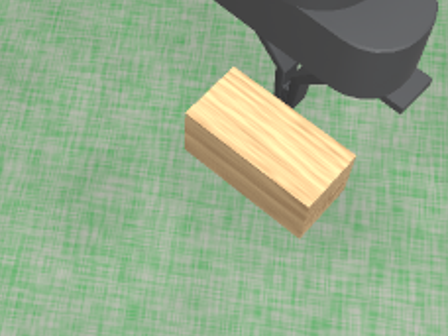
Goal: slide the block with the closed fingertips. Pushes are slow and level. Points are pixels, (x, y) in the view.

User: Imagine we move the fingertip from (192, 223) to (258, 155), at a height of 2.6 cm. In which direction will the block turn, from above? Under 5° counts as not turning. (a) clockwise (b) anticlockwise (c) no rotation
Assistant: c
